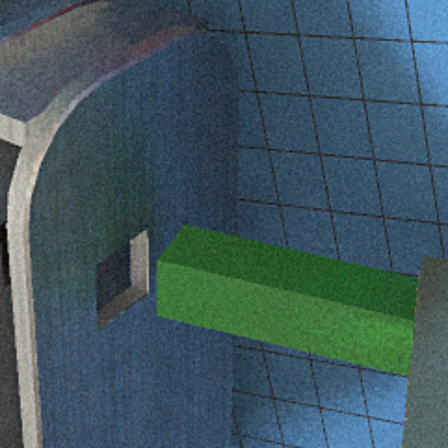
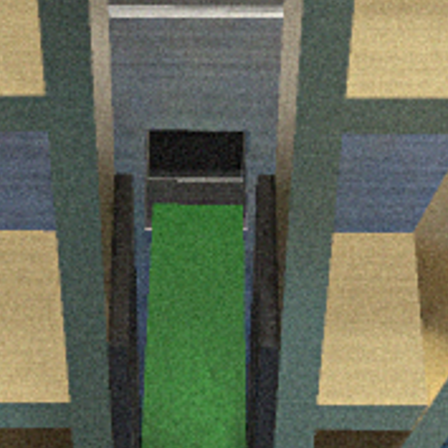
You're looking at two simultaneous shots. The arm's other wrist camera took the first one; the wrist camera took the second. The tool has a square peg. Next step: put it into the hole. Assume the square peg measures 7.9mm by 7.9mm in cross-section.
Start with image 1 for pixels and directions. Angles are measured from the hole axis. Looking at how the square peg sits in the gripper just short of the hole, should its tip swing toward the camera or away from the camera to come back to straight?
Its tip should swing 11° away from the camera.
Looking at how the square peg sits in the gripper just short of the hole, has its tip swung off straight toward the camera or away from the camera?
Its tip has swung 11° toward the camera.
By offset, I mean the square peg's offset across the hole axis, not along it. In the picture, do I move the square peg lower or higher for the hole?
Move it lower in the picture.
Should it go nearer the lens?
Yes
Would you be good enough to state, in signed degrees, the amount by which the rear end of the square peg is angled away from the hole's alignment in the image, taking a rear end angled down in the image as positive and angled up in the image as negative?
-9°
